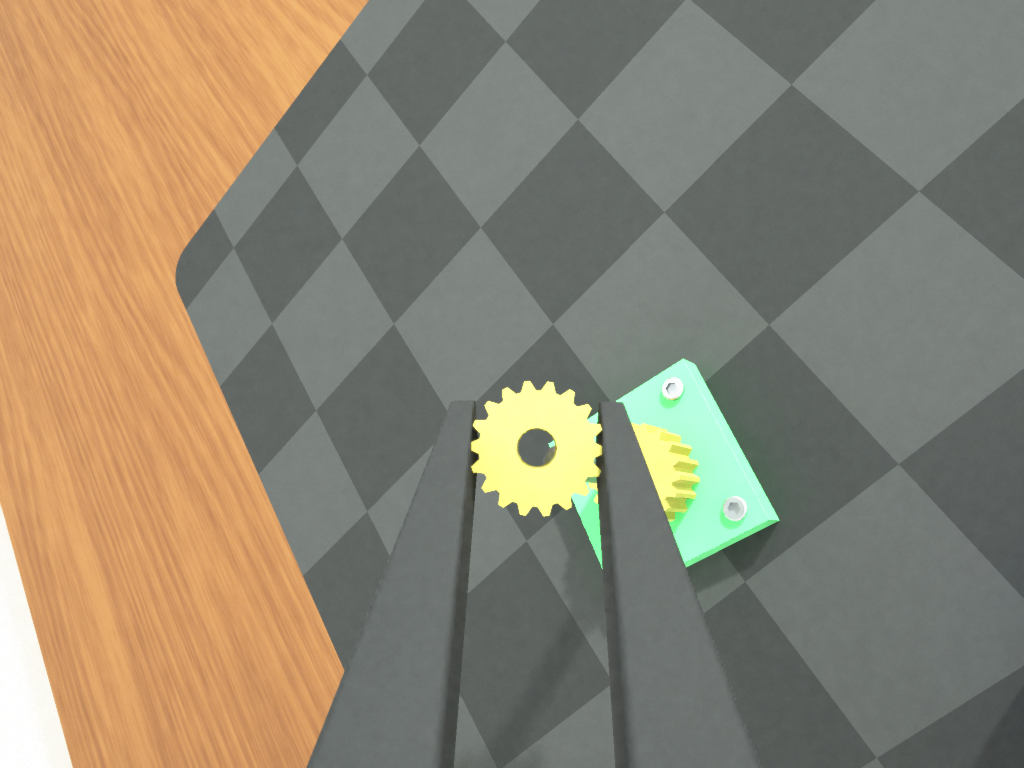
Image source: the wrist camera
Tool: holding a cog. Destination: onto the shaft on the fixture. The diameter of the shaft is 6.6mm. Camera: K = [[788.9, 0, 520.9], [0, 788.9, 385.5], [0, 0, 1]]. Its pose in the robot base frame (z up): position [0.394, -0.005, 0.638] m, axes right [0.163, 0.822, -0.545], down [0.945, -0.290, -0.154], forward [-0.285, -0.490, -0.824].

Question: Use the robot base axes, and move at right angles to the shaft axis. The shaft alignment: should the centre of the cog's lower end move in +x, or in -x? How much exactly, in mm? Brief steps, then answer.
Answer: Move down in the image ≈ 2.0 mm, along [0.93, -0.37, 0.00]
Move away from the camera ≈ -0.4 mm, along [-0.37, -0.93, 0.00]
x: 2.0 × 0.93 + -0.4 × -0.37 = 2.0 mm
So: 2.0 mm +x

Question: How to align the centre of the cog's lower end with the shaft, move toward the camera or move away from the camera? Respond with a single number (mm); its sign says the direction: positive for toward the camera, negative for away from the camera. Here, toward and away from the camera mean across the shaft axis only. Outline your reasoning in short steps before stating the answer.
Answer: Leading end at [536, 447], shaft at [554, 461]
Gap along the axis ≈ 6.3 mm
Pushed straight on, it lands at [554, 450]
Its miss has a component of 2.0 px away from the camera
Scale that way ≈ 4.46 px/mm
Offset = 2.0 / 4.46 = 0.4 mm
So: 0.4

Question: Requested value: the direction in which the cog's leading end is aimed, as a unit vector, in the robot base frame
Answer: [-0.21, -0.49, -0.84]

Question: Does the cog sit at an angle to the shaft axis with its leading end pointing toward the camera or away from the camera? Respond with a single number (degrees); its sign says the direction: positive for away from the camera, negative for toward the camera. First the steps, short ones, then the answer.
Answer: Leading end at [536, 447]
10 mm back along its center line: [536, 448]
If it were straight, that would be at [506, 442]
The difference has a component of 25.7 px toward the camera
At about 4.78 px/mm, that's 25.7 / 4.78 = 5.4 mm
Its back end leans asin(5.4 / 10) = 33° that way, so its leading end points away from the camera
So: 33

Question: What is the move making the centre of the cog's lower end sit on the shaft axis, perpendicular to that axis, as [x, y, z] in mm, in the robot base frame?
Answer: [2.0, -0.3, 0.0]

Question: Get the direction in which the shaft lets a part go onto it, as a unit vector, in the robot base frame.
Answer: [0.00, 0.00, -1.00]

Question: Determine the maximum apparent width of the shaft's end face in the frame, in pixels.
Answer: 22

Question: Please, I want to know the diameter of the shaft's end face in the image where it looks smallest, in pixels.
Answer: 19

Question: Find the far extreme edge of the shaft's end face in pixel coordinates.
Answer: [545, 459]

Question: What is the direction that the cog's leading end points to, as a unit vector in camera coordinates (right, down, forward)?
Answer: [0.02, 0.07, 1.00]
